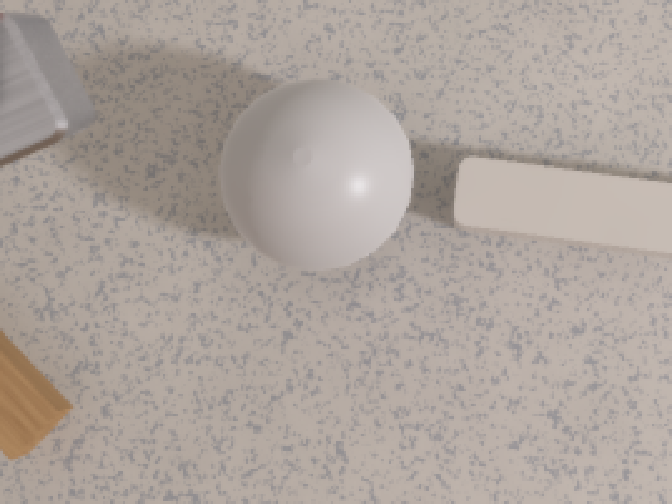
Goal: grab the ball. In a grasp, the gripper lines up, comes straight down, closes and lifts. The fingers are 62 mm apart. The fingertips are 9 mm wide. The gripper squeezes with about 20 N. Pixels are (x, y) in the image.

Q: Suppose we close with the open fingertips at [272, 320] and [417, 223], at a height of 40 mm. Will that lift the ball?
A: No
